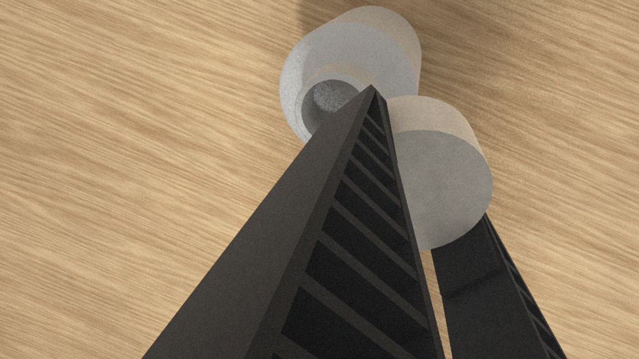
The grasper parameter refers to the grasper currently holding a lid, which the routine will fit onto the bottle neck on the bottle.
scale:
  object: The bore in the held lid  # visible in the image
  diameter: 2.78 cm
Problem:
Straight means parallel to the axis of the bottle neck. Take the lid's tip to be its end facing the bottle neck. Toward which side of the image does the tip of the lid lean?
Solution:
Left
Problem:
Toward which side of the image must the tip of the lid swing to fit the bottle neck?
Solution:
Right
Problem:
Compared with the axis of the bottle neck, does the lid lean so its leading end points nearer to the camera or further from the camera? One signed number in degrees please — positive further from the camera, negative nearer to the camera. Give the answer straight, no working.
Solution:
-8
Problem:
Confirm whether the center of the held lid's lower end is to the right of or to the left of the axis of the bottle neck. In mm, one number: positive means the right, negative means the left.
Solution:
22
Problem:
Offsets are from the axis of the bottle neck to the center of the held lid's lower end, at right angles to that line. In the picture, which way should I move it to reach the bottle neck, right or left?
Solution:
left
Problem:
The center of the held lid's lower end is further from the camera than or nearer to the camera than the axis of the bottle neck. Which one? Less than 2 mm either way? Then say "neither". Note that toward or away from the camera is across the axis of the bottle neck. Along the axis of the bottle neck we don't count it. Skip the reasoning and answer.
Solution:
nearer
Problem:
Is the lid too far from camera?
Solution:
No
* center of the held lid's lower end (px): (405, 156)
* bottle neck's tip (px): (334, 113)
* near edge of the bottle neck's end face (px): (347, 76)
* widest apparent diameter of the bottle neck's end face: 79 px
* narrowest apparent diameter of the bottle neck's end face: 75 px
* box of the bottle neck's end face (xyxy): [295, 73, 373, 150]
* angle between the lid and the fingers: 0°
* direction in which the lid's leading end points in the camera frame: [0.03, -0.58, 0.81]
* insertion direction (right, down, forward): [0.21, -0.40, 0.89]
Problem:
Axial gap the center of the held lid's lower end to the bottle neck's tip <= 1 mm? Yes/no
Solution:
no
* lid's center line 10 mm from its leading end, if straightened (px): (403, 174)
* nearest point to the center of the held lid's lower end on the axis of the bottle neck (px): (300, 164)
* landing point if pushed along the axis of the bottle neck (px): (412, 105)
